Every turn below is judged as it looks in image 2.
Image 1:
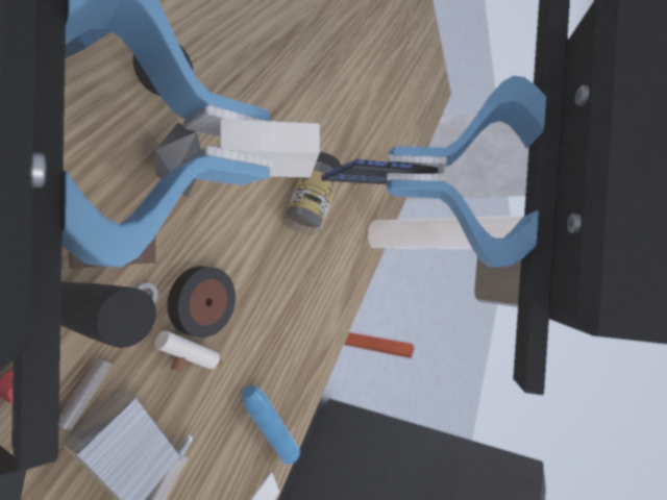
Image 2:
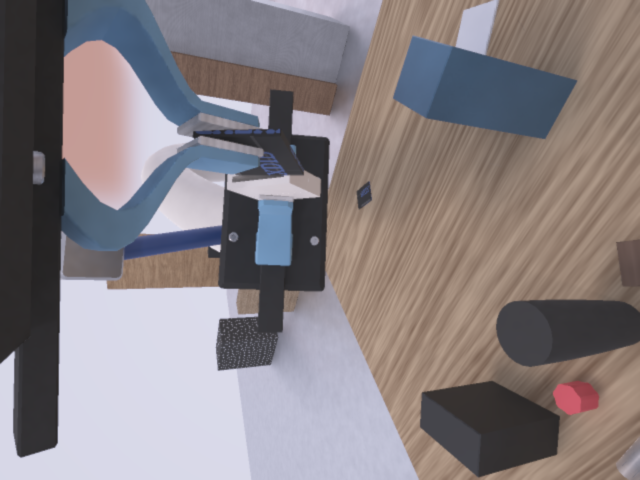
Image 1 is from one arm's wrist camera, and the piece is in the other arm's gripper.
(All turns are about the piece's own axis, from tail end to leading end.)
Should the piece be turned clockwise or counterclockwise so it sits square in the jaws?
Counterclockwise
